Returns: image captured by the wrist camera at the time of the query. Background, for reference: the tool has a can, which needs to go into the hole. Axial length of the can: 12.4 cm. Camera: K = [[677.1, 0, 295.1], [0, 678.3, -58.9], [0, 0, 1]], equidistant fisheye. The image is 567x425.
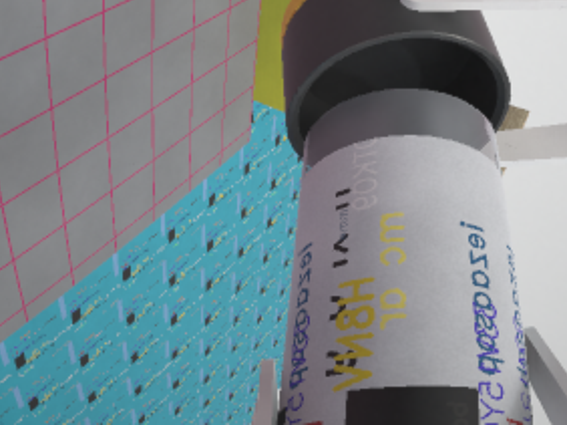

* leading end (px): (400,149)
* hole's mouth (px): (400,119)
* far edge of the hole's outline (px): (413,176)
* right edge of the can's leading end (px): (488,137)
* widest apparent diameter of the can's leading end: 177 px
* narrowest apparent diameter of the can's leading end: 111 px
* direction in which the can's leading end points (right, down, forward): [0.08, -0.55, 0.83]
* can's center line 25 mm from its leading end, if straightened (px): (414,217)
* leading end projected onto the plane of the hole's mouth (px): (397,137)

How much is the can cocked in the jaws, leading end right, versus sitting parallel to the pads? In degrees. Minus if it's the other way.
7.7

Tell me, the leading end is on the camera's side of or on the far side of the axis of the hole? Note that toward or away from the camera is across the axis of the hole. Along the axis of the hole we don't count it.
far side

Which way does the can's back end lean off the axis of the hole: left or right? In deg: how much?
7.6° left

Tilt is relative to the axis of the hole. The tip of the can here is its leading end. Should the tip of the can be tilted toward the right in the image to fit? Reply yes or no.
no
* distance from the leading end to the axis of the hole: 8.5 mm
